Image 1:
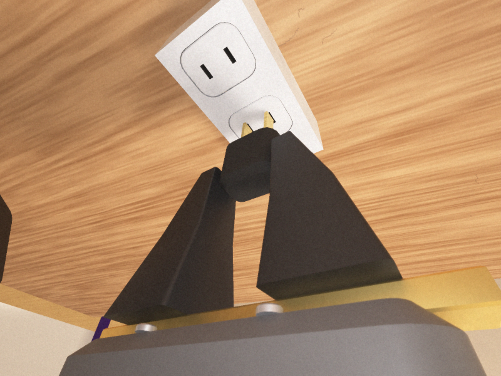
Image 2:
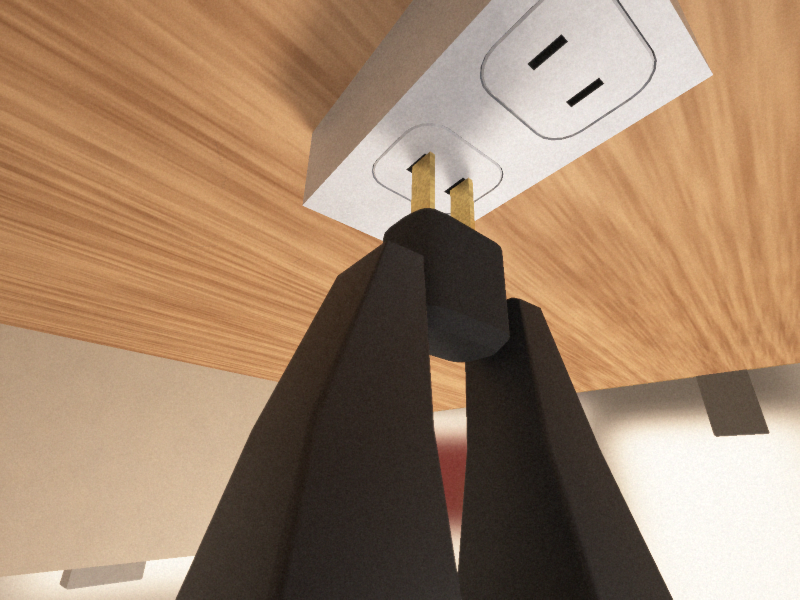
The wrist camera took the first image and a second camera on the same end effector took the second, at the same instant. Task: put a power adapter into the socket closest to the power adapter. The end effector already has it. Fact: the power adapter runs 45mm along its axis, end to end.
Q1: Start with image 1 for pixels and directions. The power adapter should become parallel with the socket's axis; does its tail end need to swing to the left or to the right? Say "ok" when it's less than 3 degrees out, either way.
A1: ok
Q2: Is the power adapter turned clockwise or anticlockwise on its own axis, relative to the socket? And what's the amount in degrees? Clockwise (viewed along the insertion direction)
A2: 0 degrees
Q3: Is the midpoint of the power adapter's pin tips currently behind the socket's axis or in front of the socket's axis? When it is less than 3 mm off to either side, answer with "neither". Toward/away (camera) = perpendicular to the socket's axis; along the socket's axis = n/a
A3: neither
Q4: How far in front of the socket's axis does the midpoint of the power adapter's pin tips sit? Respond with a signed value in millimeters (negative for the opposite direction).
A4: 2
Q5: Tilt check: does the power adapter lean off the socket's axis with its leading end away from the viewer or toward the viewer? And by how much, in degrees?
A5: 1 degree toward
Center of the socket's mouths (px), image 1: [260, 123]
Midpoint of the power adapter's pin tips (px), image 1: [258, 121]
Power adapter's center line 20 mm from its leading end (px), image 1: [255, 147]
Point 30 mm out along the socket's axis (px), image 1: [258, 163]
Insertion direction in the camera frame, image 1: [0.05, -0.74, 0.67]
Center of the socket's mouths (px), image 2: [437, 175]
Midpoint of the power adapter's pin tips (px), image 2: [442, 172]
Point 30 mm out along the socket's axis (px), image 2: [442, 283]
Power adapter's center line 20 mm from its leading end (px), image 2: [443, 240]
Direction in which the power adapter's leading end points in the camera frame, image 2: [0.04, -0.90, 0.44]
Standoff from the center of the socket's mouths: 0 mm
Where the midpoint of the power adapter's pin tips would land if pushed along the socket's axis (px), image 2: [442, 171]
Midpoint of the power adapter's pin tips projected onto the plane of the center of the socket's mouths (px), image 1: [258, 121]
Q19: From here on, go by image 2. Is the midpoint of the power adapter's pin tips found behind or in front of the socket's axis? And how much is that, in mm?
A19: 1 mm in front
